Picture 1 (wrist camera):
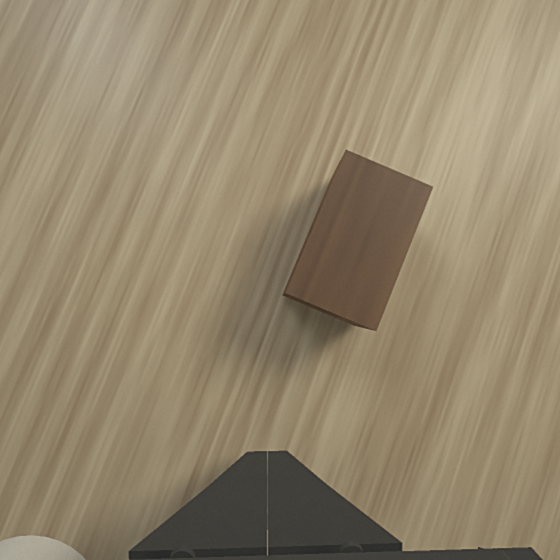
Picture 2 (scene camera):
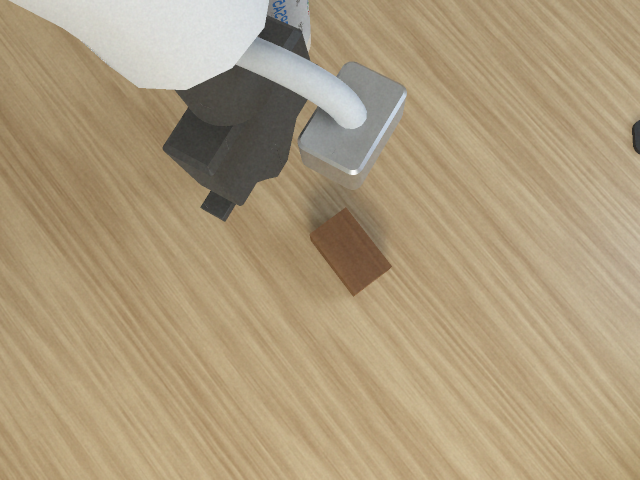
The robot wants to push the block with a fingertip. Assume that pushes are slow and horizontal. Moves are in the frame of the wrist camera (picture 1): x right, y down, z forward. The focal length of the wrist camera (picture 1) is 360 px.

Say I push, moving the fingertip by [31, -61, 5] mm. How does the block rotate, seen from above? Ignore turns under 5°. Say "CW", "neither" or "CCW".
CCW
